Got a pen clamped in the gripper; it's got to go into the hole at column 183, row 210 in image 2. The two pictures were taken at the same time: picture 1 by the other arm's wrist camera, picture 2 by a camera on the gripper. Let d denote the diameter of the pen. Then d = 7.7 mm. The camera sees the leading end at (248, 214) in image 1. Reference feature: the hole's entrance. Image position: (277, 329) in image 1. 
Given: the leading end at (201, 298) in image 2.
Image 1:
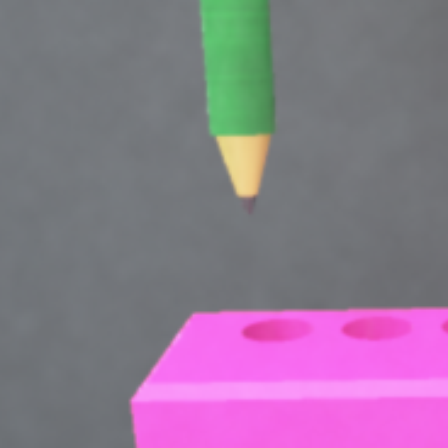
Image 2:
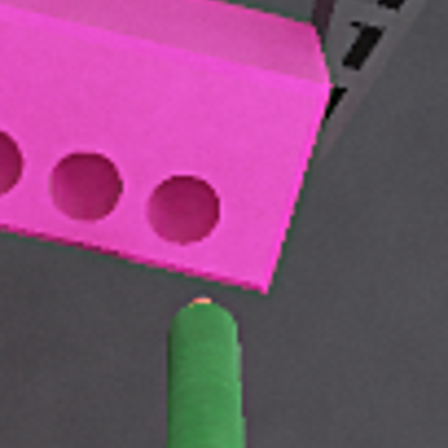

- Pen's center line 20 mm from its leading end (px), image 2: (203, 378)
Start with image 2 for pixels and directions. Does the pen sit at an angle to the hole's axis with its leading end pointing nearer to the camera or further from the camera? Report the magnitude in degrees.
0°
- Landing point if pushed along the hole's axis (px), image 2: (199, 253)
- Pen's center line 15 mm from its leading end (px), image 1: (240, 85)
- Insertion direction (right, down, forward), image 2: [0.02, -0.54, 0.84]
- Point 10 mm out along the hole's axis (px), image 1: (272, 248)
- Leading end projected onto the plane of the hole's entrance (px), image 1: (256, 317)
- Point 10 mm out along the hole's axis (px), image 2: (184, 242)
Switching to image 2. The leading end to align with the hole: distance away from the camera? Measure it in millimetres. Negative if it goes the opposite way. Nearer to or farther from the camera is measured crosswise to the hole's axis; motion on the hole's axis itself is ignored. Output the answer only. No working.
-5.6
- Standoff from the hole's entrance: 13.1 mm
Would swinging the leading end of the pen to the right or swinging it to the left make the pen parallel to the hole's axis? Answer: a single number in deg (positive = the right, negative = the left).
-1
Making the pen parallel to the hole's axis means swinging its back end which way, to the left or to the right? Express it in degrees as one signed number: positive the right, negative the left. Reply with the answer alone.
1
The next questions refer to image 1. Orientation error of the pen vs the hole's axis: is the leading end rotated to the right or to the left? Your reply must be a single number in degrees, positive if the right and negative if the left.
-1
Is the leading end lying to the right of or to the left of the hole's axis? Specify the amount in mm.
2.4 mm left
